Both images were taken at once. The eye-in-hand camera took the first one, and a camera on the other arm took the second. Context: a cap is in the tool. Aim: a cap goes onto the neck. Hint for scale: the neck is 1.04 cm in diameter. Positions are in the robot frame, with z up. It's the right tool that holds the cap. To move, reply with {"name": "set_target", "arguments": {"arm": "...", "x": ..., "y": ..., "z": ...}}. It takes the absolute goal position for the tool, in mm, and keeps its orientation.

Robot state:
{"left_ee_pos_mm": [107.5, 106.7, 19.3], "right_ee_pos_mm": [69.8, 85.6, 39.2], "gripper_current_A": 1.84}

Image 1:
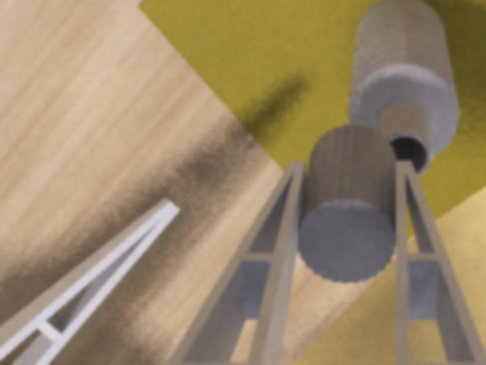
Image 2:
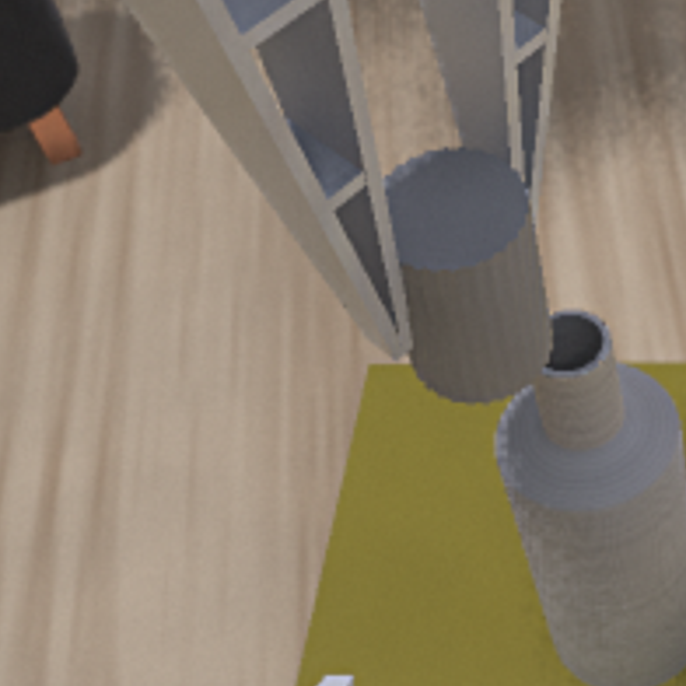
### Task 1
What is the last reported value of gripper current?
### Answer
1.84 A
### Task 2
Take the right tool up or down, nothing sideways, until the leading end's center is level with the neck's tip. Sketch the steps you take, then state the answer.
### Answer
Now at [69.8, 85.6, 39.2]
Move by [0.0, 0.0, -7.5]
x: 69.8 + 0.0 = 69.8
y: 85.6 + 0.0 = 85.6
z: 39.2 - 7.5 = 31.7
Answer: {"name": "set_target", "arguments": {"arm": "right", "x": 69.8, "y": 85.6, "z": 31.7}}
